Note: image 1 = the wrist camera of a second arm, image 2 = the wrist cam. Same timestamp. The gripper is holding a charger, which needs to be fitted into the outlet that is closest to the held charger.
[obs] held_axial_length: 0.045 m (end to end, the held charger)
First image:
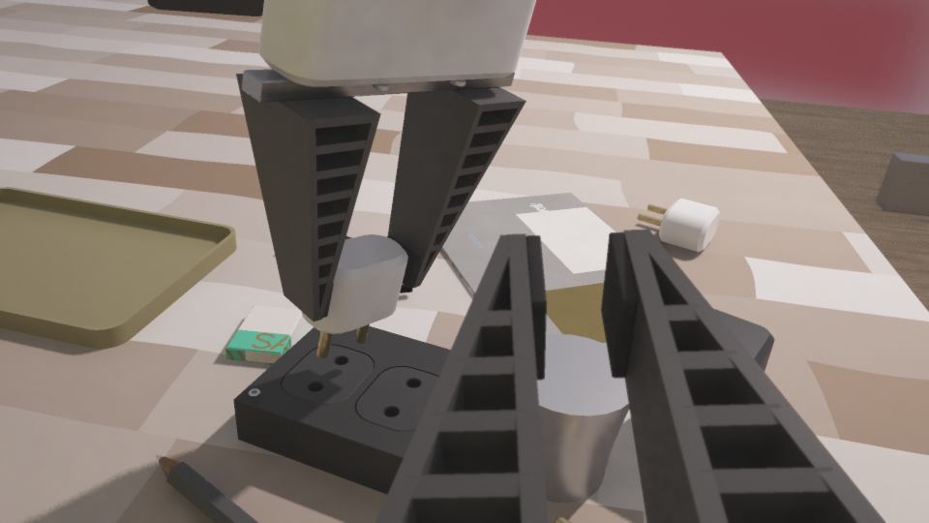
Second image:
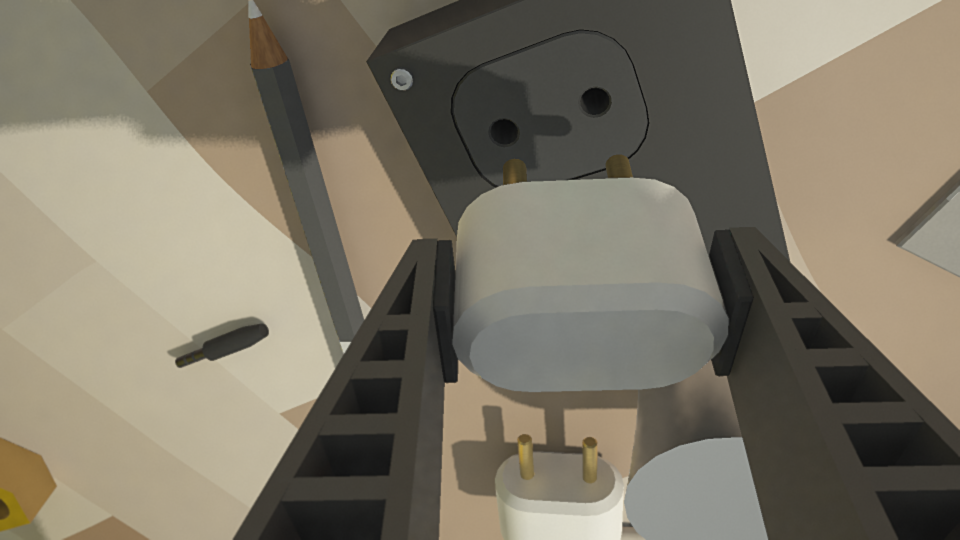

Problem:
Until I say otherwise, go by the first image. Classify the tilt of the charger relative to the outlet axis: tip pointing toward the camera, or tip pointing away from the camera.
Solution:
Away
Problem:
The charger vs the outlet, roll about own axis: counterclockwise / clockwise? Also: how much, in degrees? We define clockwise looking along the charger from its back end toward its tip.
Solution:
Clockwise, 21°
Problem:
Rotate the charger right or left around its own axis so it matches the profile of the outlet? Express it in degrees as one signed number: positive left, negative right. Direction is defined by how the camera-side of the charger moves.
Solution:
-21
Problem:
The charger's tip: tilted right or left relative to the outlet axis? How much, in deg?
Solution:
Left, 10°
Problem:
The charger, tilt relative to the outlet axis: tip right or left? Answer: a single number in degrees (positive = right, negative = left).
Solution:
-10
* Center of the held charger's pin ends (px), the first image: [341, 348]
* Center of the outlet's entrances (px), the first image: [328, 373]
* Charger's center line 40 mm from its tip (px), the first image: [359, 262]
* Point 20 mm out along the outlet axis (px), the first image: [327, 331]
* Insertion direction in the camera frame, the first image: [-0.06, 0.88, 0.48]
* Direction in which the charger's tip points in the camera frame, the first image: [-0.25, 0.84, 0.48]
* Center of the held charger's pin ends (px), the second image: [565, 164]
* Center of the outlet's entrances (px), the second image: [548, 117]
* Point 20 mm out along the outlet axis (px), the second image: [542, 166]
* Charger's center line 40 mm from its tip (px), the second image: [587, 328]
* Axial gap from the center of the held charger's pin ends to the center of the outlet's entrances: 12 mm
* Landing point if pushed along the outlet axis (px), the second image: [567, 135]
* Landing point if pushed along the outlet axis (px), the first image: [342, 373]
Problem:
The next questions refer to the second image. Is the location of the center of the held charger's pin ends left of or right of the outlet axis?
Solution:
Right
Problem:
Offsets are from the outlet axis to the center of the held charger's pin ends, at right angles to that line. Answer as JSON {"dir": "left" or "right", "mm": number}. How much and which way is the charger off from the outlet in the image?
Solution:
{"dir": "right", "mm": 4}
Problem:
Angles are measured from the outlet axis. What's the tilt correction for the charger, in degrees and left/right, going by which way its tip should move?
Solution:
7° right
